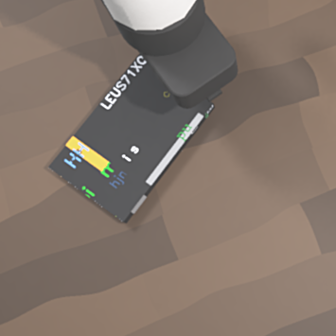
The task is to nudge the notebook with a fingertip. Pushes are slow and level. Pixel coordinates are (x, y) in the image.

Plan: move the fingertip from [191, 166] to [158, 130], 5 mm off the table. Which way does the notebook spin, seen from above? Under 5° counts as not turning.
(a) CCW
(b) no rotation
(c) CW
a
